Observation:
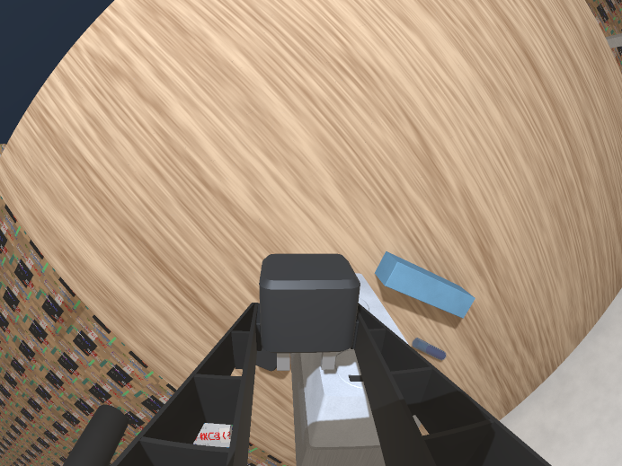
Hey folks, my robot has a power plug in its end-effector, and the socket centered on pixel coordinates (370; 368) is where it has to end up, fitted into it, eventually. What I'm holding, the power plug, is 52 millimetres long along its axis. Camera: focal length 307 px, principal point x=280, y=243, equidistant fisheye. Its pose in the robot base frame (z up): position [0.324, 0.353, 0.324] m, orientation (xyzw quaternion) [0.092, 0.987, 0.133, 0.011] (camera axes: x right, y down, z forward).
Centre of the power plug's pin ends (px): x=304, y=356
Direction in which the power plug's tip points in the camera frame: [0.00, 0.95, 0.31]
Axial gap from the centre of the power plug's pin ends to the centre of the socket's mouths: 8.6 mm
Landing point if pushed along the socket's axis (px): x=301, y=369
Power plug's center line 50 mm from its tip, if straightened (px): x=319, y=268
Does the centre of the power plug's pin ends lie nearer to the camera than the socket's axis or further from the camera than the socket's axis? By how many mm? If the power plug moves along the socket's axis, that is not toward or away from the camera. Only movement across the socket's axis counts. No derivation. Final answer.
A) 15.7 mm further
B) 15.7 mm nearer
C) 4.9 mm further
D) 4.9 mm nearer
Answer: B
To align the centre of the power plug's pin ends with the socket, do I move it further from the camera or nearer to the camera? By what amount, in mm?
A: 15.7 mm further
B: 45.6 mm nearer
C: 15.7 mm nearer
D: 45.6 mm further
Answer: A
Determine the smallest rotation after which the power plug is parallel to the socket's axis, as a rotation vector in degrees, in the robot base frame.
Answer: [2, -1, -6]
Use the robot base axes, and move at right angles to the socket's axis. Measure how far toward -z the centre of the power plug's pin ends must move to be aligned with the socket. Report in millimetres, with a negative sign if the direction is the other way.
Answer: 3.4
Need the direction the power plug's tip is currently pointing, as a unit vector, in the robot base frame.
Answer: [0.18, 0.98, -0.05]
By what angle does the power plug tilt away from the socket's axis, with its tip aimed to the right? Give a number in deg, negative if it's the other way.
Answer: 5
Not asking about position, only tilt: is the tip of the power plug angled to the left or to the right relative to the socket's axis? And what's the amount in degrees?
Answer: Right, 5°
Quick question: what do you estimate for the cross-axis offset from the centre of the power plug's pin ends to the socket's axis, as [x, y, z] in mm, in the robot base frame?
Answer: [-38.3, 11.8, -3.4]
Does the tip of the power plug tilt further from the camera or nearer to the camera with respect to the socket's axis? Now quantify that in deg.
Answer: Further, 4°
